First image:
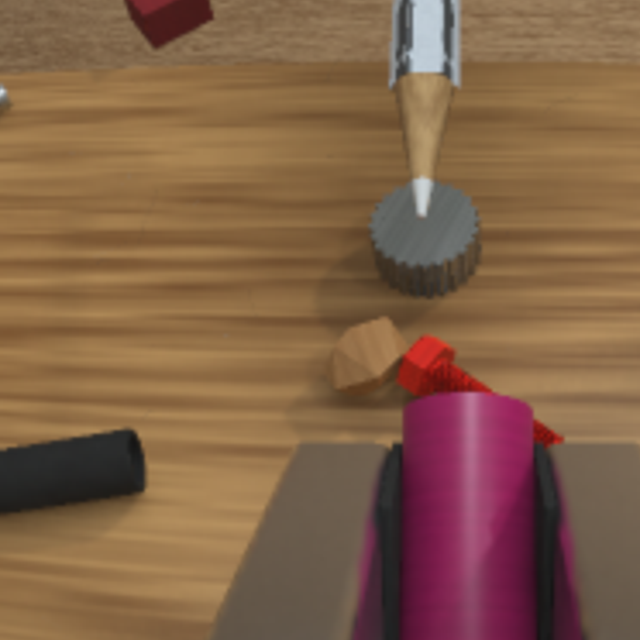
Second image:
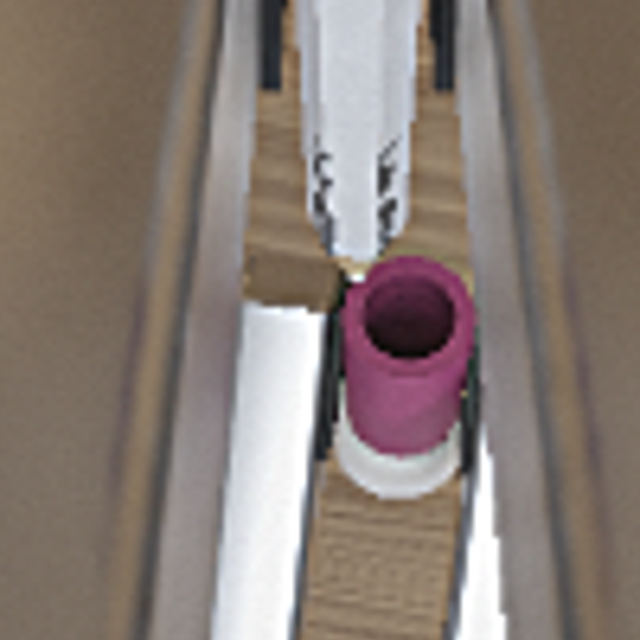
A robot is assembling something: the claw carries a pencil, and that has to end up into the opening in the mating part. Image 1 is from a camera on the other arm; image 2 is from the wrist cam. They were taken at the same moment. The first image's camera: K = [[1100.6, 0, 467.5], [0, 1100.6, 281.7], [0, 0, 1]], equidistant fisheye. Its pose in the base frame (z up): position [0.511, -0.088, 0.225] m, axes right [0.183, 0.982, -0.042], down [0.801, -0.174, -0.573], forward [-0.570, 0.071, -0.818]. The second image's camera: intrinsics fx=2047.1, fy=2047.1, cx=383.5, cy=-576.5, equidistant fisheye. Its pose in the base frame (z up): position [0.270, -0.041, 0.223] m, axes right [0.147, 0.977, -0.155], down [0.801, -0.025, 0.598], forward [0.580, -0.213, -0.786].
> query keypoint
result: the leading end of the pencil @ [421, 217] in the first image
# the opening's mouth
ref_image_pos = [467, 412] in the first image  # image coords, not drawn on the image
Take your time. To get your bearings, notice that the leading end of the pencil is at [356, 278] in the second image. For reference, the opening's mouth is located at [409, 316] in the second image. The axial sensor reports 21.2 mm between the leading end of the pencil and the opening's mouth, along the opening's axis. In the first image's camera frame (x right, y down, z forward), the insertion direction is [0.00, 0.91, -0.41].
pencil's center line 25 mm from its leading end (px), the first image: [425, 33]
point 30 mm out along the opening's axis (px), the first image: [467, 162]
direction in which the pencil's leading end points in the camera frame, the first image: [0.00, 0.91, -0.41]
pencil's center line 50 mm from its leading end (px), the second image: [357, 67]
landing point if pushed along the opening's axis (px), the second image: [356, 339]
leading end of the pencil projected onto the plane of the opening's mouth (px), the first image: [417, 403]
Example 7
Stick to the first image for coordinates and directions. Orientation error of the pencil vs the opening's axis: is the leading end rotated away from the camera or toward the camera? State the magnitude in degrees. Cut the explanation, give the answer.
0 degrees
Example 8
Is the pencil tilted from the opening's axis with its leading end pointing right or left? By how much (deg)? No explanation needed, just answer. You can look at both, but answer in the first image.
0 degrees
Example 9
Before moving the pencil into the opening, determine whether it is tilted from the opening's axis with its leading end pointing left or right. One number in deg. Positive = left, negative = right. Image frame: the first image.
0
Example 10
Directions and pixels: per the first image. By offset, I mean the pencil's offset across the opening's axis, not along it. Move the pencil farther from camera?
Yes
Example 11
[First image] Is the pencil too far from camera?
No
